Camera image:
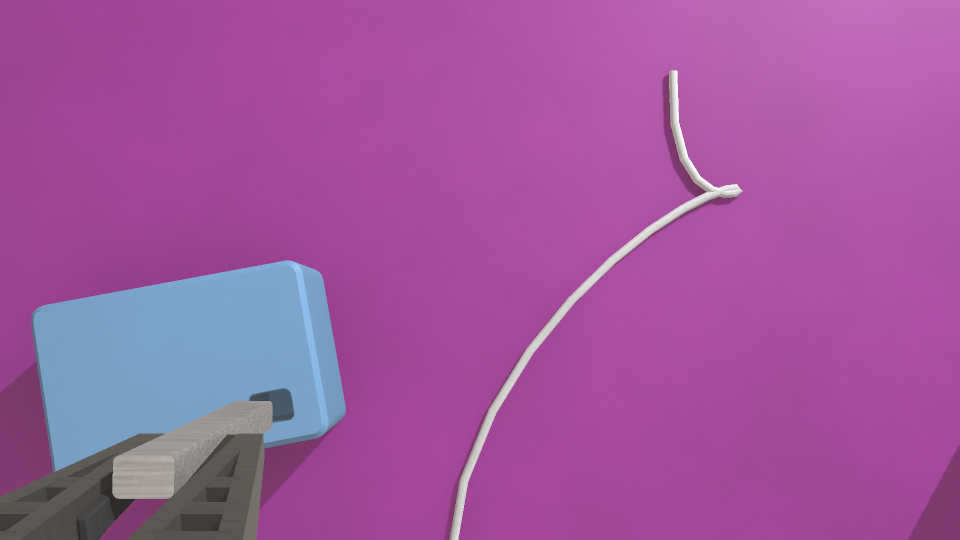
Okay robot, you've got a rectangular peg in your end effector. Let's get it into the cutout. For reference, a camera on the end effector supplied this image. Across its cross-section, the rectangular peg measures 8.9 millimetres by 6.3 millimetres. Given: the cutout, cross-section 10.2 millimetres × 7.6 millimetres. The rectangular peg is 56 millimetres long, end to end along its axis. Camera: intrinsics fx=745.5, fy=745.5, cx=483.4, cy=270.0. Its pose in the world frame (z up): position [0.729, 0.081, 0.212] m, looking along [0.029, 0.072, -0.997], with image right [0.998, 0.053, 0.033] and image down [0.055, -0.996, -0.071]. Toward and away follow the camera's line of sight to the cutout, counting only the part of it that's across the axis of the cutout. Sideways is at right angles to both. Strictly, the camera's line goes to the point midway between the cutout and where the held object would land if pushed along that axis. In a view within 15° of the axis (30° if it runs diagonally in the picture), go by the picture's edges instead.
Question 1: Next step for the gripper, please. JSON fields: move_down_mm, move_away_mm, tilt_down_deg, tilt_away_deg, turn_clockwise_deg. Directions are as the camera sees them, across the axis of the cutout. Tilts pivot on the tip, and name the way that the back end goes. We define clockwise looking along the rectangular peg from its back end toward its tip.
{"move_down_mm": 0.2, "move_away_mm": -0.7, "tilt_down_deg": -2, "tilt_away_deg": -1, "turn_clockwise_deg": -11}
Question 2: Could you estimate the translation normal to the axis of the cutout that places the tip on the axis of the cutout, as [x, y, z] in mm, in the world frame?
[0.7, 0.2, 0.0]
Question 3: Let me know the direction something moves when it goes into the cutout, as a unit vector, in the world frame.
[0.00, 0.00, -1.00]
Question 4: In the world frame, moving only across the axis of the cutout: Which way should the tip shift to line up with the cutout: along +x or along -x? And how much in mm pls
1 mm +x
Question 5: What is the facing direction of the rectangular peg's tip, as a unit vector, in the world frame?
[0.00, 0.04, -1.00]
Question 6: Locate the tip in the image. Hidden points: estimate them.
(252, 415)
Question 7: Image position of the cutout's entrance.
(270, 407)
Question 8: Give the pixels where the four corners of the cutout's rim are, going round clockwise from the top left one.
(247, 396), (289, 388), (294, 419), (252, 427)
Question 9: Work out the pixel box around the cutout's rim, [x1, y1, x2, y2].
[247, 388, 294, 427]
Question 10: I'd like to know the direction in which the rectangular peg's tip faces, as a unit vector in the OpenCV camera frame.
[-0.03, 0.03, 1.00]
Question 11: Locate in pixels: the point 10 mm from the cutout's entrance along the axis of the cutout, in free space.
(259, 412)
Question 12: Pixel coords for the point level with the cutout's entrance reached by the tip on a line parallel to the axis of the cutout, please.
(267, 408)
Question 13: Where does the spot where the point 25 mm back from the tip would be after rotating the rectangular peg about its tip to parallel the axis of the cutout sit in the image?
(215, 431)
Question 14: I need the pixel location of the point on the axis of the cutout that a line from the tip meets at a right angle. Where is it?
(255, 414)
